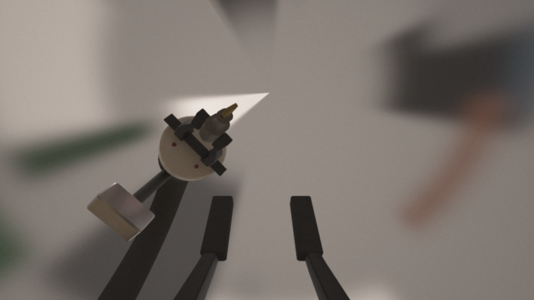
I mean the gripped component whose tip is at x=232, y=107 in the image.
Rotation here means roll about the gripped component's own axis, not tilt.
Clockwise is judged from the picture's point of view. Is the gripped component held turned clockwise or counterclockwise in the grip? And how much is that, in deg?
clockwise, 10 degrees
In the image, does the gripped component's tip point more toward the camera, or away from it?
toward
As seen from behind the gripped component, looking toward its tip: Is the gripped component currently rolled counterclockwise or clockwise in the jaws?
counterclockwise
